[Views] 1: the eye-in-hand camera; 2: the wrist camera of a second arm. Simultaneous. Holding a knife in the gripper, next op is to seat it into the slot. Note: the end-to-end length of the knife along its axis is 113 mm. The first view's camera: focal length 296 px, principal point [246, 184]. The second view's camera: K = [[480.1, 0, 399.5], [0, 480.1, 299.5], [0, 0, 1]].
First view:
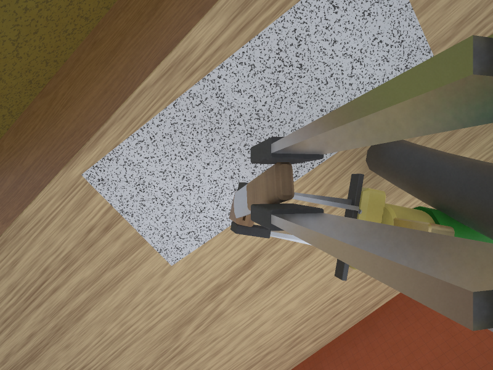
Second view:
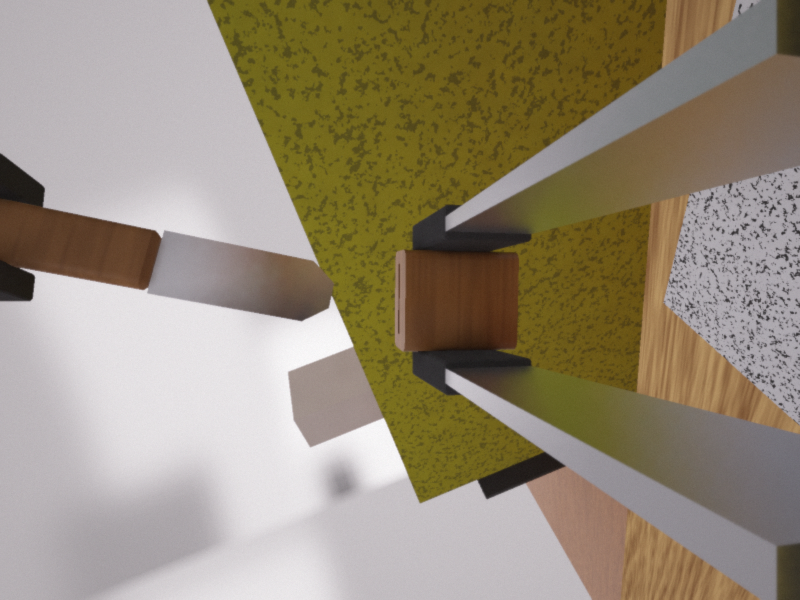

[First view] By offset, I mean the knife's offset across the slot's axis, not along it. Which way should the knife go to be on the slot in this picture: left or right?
right

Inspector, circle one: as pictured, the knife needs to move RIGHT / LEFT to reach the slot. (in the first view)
Right

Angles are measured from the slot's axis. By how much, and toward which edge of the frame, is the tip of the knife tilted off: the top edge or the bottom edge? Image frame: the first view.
11° toward the bottom edge

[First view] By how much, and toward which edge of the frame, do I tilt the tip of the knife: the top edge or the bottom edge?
11° toward the top edge

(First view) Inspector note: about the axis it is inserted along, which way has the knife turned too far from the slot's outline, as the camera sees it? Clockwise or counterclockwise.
counterclockwise

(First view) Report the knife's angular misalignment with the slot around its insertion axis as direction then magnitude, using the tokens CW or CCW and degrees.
CCW 13

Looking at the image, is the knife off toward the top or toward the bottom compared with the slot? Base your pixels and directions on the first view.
It's off toward the top of the image.

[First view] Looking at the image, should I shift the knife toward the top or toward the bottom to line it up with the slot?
Shift it toward the bottom of the image.

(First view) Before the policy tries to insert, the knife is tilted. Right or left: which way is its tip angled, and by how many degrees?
Left, 2 degrees

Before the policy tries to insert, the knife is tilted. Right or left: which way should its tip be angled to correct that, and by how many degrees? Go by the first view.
Right, 2 degrees
